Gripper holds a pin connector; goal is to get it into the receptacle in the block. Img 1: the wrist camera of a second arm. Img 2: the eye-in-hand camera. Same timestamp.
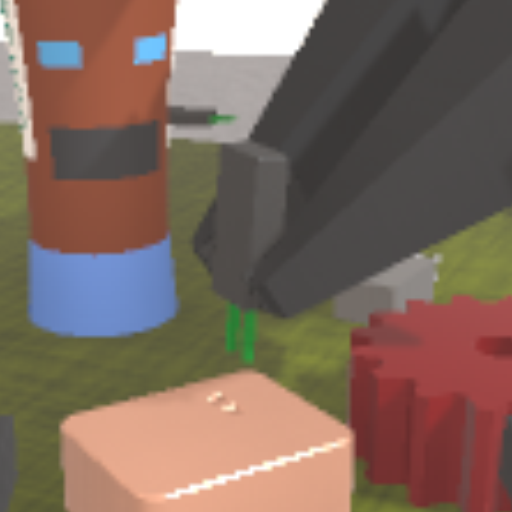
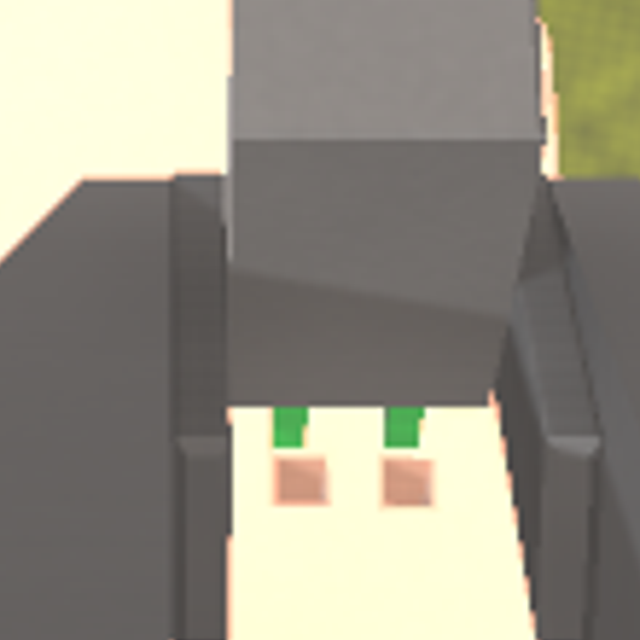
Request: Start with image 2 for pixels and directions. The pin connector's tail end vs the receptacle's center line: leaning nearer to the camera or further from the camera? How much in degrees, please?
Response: 3 degrees nearer
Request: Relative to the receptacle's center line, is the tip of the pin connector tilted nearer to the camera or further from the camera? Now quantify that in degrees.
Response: 3 degrees further
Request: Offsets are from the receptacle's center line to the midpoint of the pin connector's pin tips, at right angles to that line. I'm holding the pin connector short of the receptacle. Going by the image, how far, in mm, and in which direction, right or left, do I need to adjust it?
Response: 1 mm, right
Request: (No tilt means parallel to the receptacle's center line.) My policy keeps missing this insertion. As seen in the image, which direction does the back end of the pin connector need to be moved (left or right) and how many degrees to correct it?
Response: Right, 2 degrees
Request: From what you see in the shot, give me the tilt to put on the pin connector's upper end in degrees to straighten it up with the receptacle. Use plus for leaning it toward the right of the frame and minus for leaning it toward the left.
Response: 2°
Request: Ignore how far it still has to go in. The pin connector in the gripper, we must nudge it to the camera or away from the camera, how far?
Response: Away from the camera, 2 mm.
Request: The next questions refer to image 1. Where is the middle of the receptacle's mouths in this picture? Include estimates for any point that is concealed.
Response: [225, 404]
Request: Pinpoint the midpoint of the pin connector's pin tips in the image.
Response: [239, 355]
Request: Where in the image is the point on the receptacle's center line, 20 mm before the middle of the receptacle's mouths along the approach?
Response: [225, 297]
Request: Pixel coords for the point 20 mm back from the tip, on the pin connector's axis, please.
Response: [247, 245]
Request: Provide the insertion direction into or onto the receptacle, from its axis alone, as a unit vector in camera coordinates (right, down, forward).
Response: [0.01, 0.93, 0.36]
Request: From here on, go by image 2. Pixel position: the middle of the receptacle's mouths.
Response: [356, 478]
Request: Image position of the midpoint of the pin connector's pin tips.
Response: [344, 432]
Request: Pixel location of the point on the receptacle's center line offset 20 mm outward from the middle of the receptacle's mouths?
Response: [396, 289]
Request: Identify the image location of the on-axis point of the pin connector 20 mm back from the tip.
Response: [365, 248]
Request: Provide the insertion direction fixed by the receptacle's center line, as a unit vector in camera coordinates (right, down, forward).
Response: [-0.04, 0.55, 0.83]
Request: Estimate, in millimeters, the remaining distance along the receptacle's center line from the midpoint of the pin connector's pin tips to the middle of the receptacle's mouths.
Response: 9 mm
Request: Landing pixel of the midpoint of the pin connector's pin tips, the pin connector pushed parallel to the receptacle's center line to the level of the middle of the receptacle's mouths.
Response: [327, 515]
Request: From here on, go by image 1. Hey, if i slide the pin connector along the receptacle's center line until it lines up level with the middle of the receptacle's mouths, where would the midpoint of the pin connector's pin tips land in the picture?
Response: [239, 404]
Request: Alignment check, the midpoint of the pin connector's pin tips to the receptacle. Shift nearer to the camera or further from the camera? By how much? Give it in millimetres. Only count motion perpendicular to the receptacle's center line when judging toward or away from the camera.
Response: 0 mm
